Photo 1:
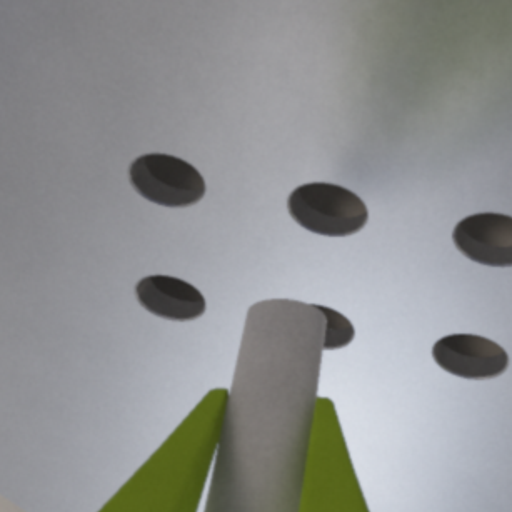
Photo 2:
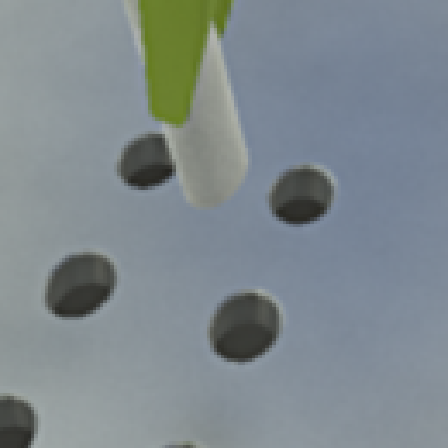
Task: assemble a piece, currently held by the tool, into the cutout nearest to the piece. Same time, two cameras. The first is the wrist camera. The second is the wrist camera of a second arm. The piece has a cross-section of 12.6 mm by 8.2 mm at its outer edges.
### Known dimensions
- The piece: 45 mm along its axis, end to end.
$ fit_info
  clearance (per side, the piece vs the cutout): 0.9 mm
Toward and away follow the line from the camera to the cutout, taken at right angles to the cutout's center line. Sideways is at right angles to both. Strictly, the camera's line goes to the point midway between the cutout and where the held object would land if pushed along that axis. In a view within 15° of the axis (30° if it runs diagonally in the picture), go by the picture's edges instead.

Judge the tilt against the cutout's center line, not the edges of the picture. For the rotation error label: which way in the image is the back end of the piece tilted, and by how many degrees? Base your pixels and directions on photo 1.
Right, 11°

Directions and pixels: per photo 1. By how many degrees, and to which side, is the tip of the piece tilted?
11° to the left

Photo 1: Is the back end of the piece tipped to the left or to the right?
right

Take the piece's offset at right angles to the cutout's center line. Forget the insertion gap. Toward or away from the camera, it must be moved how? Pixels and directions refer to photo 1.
Toward the camera

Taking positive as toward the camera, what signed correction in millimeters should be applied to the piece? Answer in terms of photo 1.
+4.7 mm

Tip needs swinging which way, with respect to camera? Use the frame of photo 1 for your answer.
Away from the camera.

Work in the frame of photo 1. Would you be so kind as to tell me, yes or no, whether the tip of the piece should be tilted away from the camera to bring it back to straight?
Yes
